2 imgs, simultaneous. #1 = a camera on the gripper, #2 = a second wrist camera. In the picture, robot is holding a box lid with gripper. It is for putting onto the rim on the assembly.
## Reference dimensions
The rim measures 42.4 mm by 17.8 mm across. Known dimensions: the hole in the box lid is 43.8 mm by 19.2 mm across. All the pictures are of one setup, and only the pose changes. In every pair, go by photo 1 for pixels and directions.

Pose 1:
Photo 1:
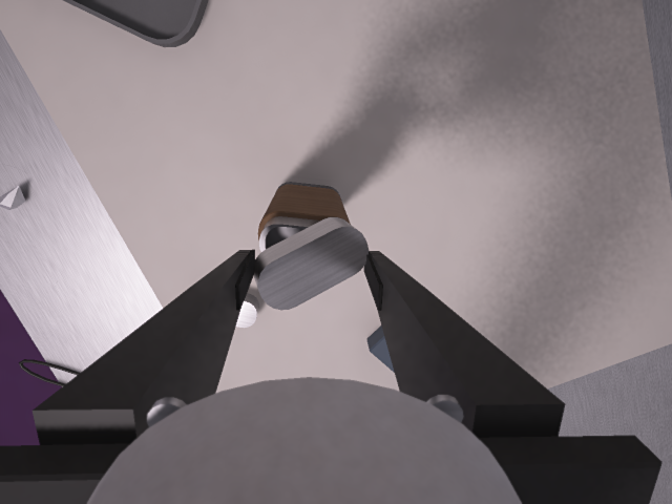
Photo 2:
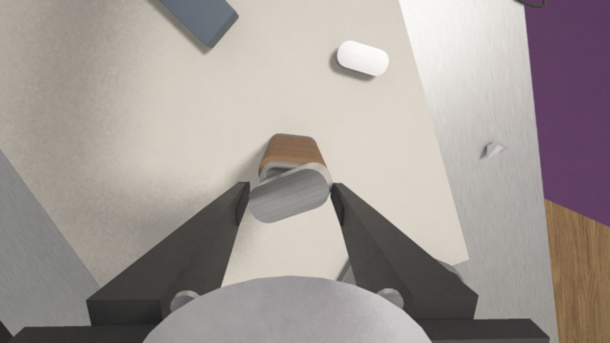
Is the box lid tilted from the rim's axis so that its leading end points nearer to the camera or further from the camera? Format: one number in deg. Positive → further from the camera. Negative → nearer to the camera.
-1

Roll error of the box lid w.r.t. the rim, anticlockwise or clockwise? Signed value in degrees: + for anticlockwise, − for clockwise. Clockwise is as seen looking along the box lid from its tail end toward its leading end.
30

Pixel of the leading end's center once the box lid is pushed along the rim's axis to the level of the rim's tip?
(305, 245)

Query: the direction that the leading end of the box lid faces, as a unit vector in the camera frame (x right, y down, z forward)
[-0.31, -0.30, 0.90]

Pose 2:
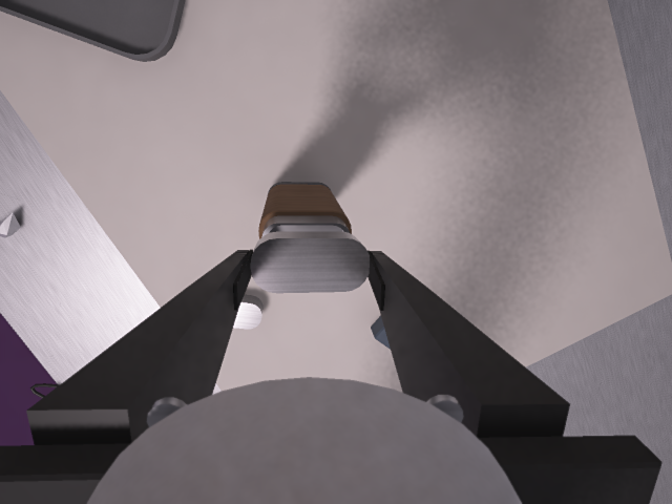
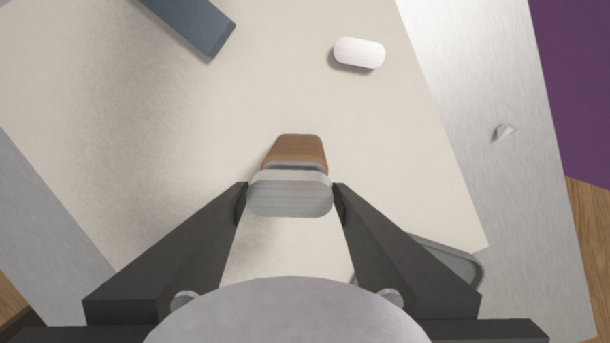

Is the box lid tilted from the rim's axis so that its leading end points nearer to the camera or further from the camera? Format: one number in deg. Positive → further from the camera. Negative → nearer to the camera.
5

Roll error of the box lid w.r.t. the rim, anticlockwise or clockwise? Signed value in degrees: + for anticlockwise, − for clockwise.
0

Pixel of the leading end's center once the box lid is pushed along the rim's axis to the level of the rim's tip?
(306, 242)

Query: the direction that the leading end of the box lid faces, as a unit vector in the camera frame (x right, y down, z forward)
[-0.12, -0.20, 0.97]
